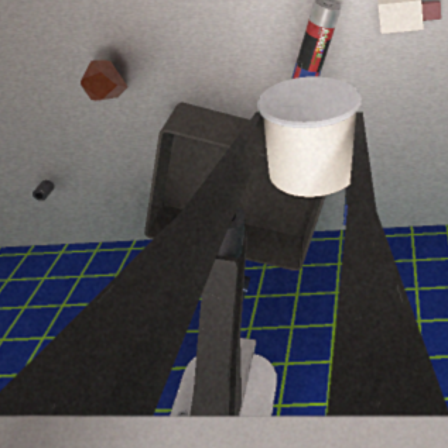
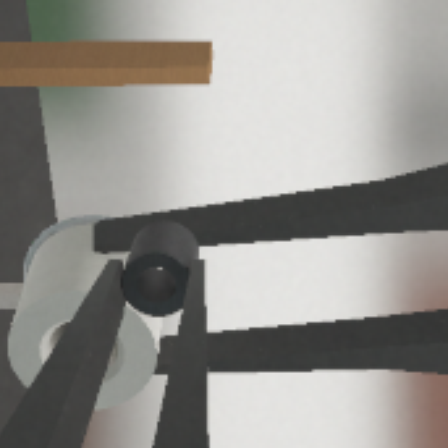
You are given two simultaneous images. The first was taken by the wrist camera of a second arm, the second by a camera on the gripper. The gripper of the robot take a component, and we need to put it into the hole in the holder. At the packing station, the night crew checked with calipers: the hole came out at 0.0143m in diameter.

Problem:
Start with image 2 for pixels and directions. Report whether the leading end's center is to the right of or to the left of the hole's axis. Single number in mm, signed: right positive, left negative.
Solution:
12.6

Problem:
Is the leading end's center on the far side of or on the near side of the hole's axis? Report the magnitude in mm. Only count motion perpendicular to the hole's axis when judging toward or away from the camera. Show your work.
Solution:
Image 2: leading end at (165, 252), hole at (82, 352)
Image 1: leading end at (225, 215), hole at (314, 169)
Let g be the gap along the axis, d the offset away from image 2's camera, and s the offset to the right in image 2
s ≈ 12.6 mm
In image 2 it looks -20.9 mm out along the axis: 0.62 g + 0.78 d - 0.04 s = -20.9
In image 1 it looks 12.6 mm out along the axis: 0.83 g - 0.05 d + 0.56 s = 12.6
Solving: g = 4.9 mm, d = -30.0 mm
Final answer: near side, 30.0 mm

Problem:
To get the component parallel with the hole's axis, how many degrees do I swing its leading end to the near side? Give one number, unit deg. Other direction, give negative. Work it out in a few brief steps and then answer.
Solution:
If it were straight, the component would be seen about 32° from end-on
It's seen about 22° from end-on
Its tail end leans 32 - 22 = 10° to the near side, so its leading end points to the far side
Final answer: 10
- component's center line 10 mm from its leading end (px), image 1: (223, 239)
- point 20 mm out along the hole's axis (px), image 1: (317, 215)
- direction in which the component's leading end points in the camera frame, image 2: [0.02, -0.35, 0.94]
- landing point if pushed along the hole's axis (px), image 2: (167, 238)
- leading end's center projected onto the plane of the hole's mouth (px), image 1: (223, 203)

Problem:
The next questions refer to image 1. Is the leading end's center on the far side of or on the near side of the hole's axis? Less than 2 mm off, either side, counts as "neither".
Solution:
near side

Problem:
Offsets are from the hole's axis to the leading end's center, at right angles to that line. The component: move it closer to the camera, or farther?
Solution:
Farther
